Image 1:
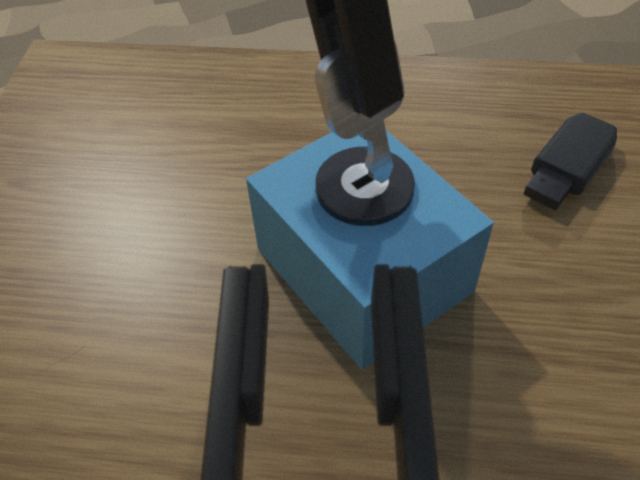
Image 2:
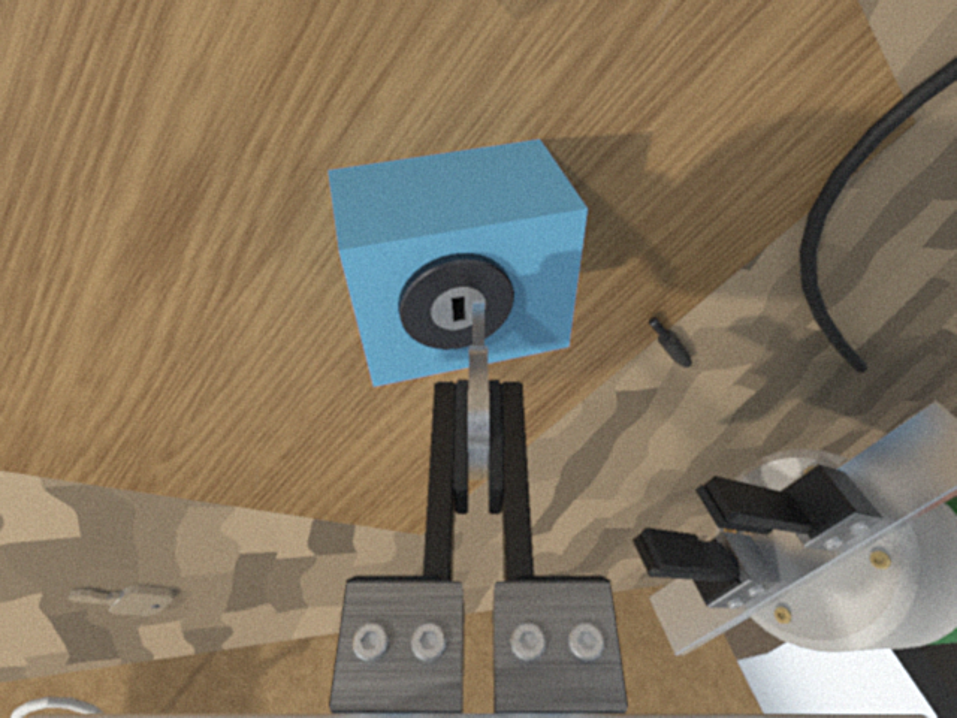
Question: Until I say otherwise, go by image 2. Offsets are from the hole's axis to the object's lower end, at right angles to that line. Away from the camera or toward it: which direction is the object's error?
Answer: Toward the camera.
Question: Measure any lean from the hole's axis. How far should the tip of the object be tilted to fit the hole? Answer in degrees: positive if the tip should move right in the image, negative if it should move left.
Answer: -15°
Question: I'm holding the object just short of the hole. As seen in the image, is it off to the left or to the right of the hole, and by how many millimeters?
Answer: To the right, 4.7 mm
